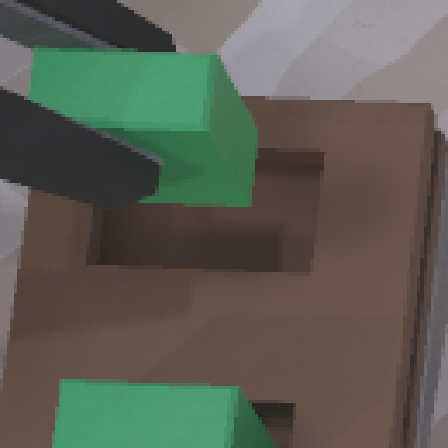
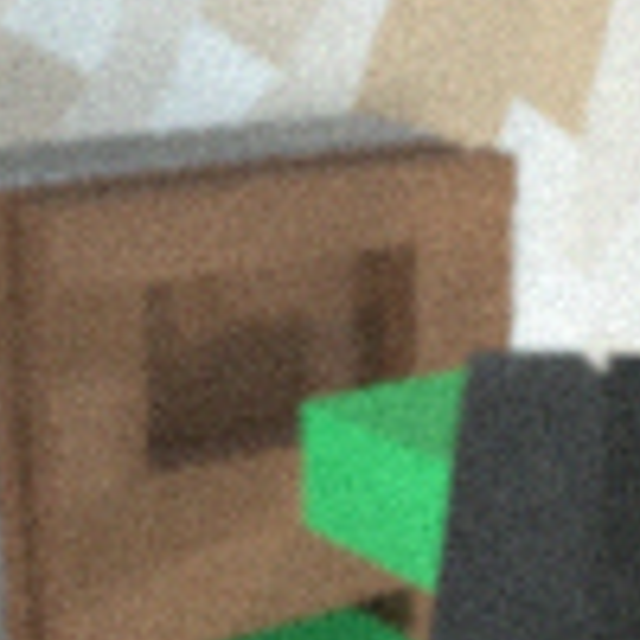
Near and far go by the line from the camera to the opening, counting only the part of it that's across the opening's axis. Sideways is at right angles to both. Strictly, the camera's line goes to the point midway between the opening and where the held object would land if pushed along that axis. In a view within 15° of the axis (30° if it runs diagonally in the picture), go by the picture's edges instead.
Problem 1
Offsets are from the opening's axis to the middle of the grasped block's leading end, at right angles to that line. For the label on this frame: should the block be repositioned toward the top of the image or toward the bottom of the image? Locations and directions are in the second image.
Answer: Top

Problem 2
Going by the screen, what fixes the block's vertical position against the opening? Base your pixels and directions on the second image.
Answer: Bring it higher
